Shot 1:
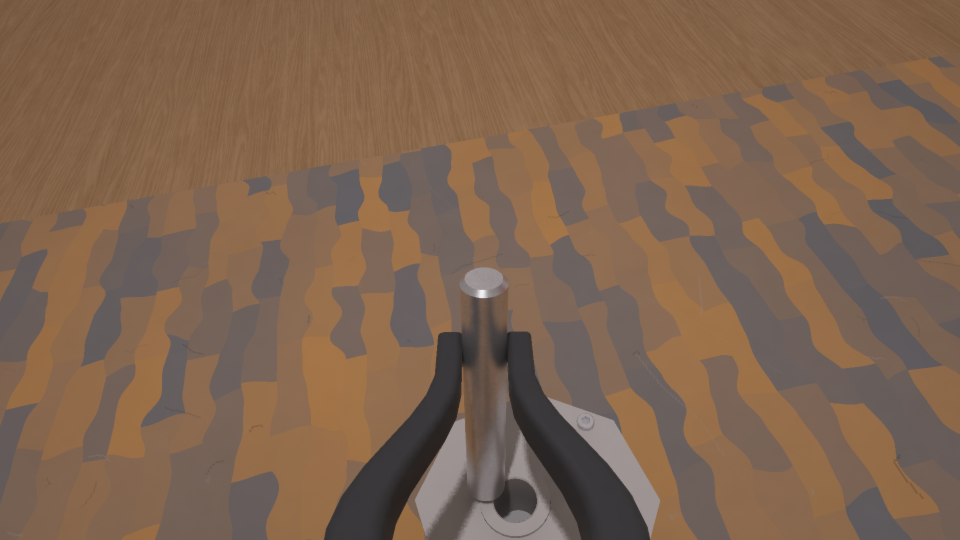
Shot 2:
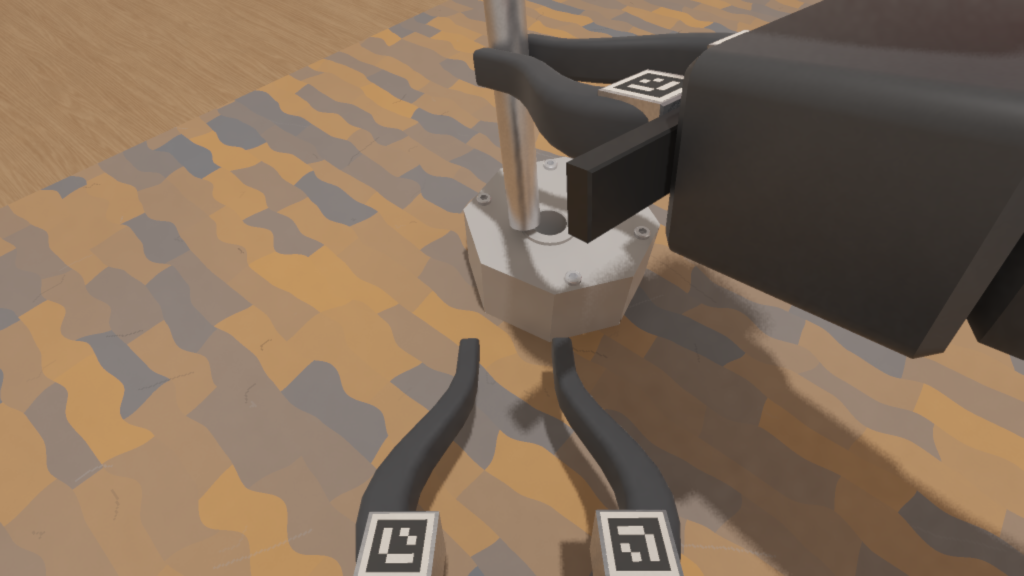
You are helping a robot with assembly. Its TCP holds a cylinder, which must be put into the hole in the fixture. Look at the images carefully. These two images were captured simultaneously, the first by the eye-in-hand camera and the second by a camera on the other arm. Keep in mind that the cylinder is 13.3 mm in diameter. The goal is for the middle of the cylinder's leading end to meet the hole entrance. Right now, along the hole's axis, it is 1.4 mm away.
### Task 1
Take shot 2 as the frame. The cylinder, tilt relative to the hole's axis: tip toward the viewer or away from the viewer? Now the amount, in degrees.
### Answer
12.4 degrees toward
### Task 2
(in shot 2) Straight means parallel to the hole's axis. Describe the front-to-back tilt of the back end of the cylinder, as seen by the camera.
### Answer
Leaning away from the camera
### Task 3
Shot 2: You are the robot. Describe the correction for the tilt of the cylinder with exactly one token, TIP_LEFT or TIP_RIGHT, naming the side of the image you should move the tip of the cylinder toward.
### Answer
TIP_LEFT
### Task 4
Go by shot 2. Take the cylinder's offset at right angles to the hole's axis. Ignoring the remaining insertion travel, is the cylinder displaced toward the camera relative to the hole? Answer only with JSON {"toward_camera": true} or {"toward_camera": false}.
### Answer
{"toward_camera": true}
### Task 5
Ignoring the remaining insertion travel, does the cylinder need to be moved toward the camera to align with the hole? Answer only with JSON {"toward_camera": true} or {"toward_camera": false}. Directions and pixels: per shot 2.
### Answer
{"toward_camera": false}
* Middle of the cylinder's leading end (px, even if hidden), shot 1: [486, 487]
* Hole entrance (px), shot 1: [515, 499]
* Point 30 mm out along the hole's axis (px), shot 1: [511, 463]
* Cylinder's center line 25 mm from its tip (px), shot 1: [485, 441]
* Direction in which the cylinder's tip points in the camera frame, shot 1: [0.01, 0.82, 0.58]
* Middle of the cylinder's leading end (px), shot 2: [525, 224]
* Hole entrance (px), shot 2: [549, 221]
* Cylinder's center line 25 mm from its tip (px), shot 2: [520, 170]
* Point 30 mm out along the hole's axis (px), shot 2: [553, 164]
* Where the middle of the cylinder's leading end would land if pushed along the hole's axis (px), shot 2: [525, 227]
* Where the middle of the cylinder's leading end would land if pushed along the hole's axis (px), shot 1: [486, 488]
